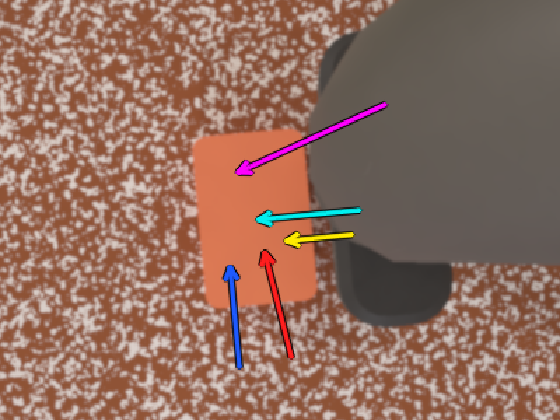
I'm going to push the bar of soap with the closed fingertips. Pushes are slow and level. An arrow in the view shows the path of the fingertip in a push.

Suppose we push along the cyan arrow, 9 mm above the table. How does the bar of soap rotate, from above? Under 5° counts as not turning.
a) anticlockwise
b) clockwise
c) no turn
c
